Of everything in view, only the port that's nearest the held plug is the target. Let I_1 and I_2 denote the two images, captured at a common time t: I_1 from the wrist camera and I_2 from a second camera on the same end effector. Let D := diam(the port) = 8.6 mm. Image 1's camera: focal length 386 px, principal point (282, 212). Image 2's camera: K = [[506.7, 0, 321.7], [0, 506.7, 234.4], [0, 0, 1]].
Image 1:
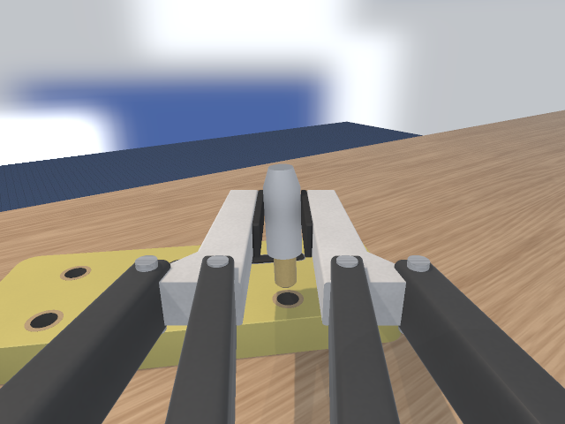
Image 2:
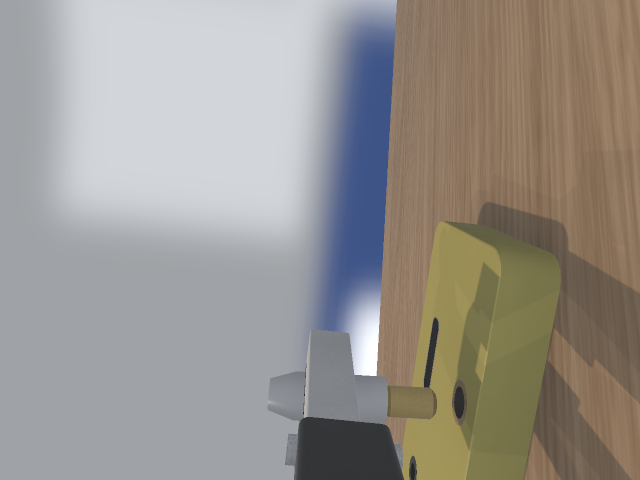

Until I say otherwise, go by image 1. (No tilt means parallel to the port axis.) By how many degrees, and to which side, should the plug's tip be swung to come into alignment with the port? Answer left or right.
2 degrees, left

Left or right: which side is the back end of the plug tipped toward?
Left

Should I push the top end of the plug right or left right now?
Right

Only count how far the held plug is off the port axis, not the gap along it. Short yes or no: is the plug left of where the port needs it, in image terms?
Yes
